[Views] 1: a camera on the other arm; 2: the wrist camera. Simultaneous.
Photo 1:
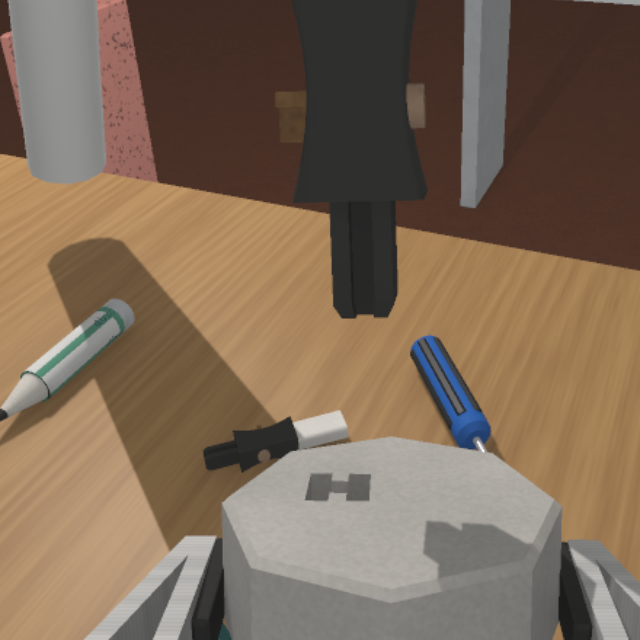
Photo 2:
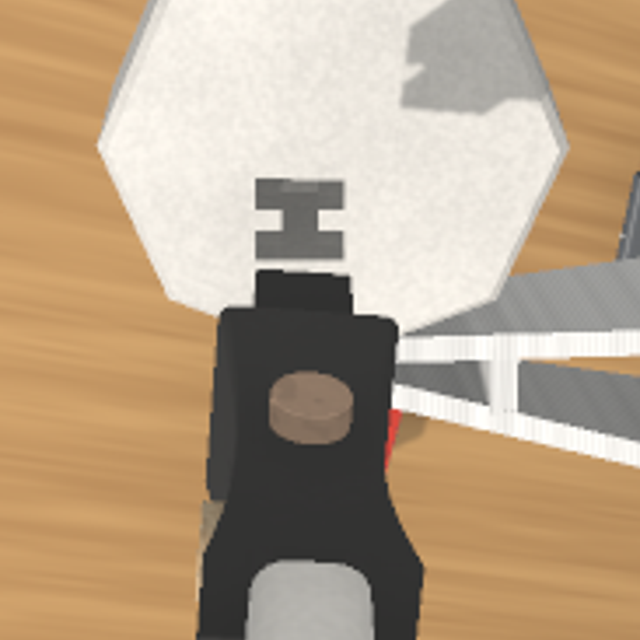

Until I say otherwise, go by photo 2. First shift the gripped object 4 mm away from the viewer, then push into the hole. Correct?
No. Turn the gripped object 5° anticlockwise, as seen from its tail end. Then make that move, and slide it straight in.

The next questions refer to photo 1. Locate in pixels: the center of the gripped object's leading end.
(367, 312)

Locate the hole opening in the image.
(338, 486)

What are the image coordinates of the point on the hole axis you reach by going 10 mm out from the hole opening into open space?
(338, 411)

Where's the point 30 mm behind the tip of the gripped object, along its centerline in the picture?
(358, 72)

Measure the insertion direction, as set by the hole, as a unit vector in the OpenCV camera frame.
[0.00, 1.00, 0.10]

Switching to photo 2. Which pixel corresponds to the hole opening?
(299, 220)

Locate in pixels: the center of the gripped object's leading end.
(299, 303)

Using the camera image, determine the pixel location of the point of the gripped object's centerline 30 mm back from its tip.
(302, 538)

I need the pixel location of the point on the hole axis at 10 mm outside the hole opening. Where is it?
(299, 270)

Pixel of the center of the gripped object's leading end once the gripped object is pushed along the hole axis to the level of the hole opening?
(301, 183)

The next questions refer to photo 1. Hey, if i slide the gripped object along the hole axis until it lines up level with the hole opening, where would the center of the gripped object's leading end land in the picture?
(367, 487)

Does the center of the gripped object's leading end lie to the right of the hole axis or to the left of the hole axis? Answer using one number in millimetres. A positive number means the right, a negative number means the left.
4

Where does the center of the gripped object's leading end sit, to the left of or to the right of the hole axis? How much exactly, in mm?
Right, 4 mm
